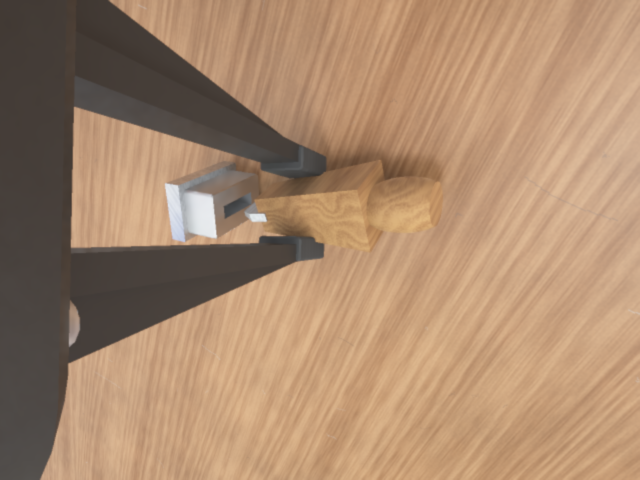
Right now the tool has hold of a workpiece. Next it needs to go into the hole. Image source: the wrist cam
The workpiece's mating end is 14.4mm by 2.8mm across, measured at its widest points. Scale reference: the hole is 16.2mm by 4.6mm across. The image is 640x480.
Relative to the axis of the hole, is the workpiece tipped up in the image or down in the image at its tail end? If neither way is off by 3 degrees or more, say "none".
Up
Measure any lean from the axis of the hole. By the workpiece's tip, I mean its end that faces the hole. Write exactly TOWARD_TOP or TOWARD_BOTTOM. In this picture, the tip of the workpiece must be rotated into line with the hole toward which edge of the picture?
TOWARD_TOP
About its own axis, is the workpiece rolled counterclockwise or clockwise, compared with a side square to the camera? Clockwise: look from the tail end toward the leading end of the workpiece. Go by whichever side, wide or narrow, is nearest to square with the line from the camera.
Counterclockwise
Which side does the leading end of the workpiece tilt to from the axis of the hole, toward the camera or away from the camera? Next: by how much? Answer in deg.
5 degrees away
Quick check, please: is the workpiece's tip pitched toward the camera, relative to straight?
No
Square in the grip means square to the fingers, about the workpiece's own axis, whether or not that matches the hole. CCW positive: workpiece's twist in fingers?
+31°
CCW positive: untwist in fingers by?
-31°
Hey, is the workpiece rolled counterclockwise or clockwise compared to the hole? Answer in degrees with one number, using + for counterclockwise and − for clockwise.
10
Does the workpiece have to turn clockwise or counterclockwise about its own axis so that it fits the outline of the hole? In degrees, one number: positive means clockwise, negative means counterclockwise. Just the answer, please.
10
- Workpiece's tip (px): (251, 207)
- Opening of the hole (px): (238, 205)
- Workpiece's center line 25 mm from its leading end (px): (315, 206)
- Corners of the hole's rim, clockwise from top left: (223, 206), (250, 192), (251, 204), (224, 219)
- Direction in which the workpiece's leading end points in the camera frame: [-0.87, -0.01, 0.50]
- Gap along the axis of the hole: 5.7 mm
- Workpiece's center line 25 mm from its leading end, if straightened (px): (317, 219)
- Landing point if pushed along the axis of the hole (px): (238, 205)
